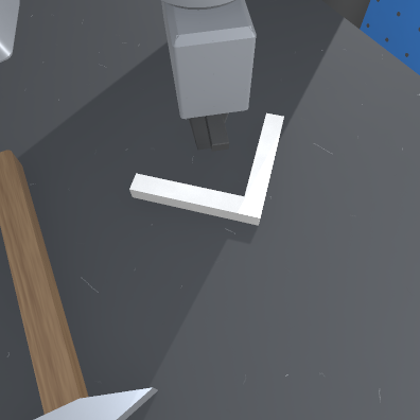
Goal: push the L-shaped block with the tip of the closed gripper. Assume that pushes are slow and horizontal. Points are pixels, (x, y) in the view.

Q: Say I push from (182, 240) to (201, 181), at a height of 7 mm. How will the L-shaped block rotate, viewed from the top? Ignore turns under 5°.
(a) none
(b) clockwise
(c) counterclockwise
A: b
